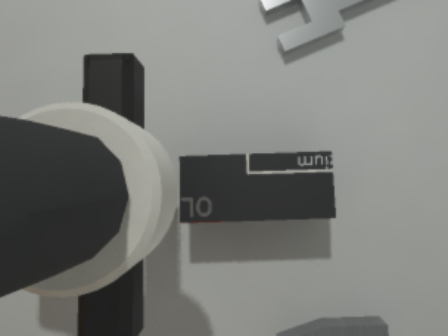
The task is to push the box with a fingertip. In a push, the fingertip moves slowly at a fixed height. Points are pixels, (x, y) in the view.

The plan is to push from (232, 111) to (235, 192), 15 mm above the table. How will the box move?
It slides, and turns counterclockwise by about 35° (seen from above).
